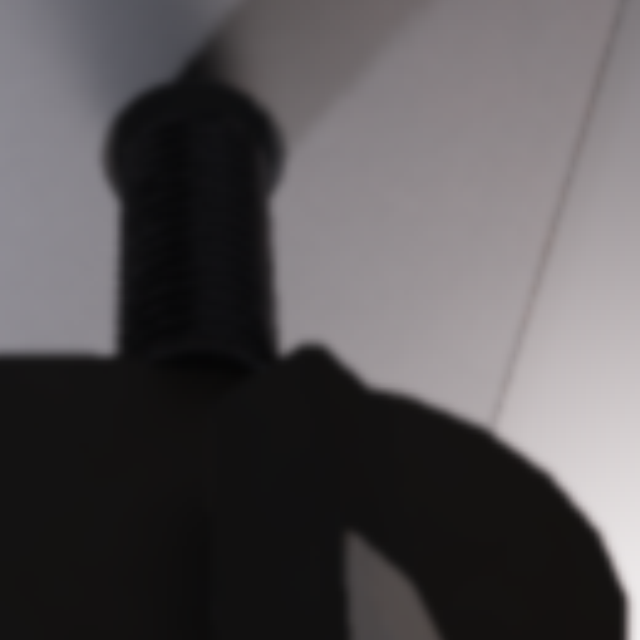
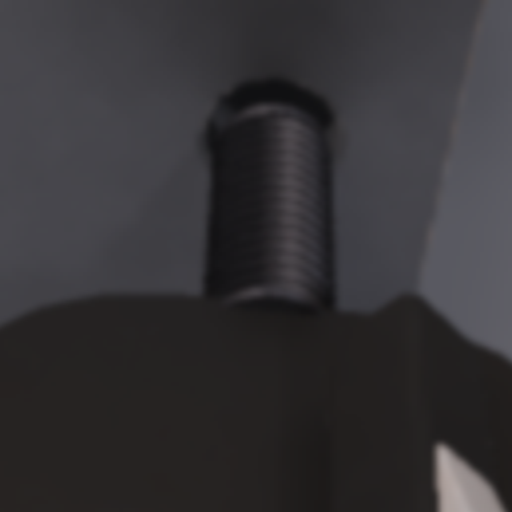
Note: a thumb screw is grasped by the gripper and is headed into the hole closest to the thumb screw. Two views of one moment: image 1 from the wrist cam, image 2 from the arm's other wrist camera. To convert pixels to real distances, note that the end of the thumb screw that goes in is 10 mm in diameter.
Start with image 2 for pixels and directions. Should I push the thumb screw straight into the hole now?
Yes. It's lined up and straight, so guide it straight in.
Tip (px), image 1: (194, 171)
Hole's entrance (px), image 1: (194, 157)
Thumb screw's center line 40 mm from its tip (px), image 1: (201, 609)
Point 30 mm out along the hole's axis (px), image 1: (199, 458)
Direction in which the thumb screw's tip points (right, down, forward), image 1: [0.00, -0.64, 0.77]
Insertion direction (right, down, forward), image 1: [0.00, -0.64, 0.77]
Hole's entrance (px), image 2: (272, 140)
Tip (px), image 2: (271, 152)
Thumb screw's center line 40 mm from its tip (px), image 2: (265, 501)
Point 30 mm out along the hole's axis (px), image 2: (267, 381)
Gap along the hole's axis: 1.7 mm
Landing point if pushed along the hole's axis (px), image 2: (272, 140)
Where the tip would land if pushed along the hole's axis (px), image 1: (194, 157)
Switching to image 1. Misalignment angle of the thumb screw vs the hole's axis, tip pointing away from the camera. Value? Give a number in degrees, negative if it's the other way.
0
